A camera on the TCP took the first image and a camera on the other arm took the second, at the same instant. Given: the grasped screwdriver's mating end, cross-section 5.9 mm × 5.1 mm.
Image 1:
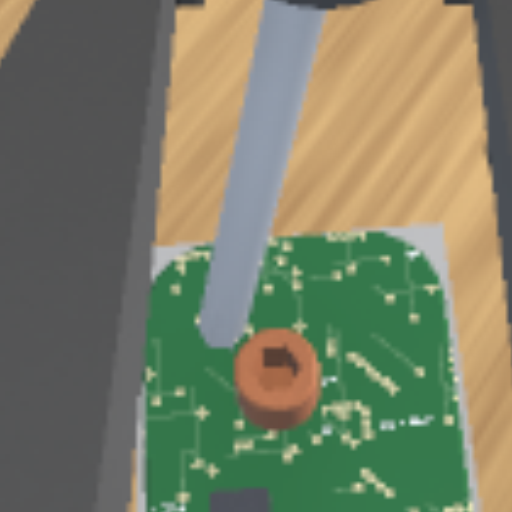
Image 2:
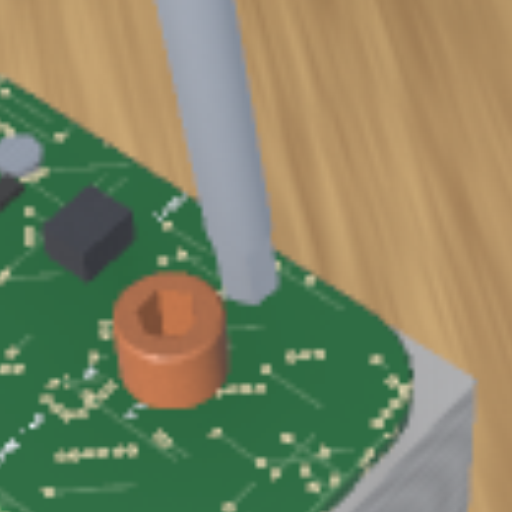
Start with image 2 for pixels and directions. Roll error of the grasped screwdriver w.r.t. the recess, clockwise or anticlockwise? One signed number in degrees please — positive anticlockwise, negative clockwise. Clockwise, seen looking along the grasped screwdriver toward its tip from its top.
-9
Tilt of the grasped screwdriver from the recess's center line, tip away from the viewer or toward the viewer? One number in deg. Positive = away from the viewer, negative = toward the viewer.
9
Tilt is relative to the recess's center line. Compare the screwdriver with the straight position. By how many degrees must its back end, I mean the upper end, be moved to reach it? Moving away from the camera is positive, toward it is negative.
+9°
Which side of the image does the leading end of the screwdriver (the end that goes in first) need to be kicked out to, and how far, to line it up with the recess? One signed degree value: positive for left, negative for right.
4°
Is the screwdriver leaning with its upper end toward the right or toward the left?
Its upper end is leaning toward the left.
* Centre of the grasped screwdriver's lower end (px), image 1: (220, 329)
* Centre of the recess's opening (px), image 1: (275, 368)
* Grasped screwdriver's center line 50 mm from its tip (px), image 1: (270, 112)
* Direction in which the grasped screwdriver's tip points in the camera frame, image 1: [-0.16, 0.64, 0.75]
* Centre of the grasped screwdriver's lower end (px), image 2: (249, 280)
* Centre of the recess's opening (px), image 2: (168, 313)
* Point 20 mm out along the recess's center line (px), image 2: (151, 173)
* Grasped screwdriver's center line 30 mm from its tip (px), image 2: (215, 104)
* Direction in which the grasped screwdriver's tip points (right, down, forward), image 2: [0.08, 0.56, 0.82]
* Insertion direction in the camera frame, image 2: [0.04, 0.70, 0.72]
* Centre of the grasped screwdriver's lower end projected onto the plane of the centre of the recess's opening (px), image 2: (250, 296)
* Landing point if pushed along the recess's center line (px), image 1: (222, 336)
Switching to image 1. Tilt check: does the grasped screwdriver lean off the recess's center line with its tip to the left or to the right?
Left
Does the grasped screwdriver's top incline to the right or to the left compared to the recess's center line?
Right
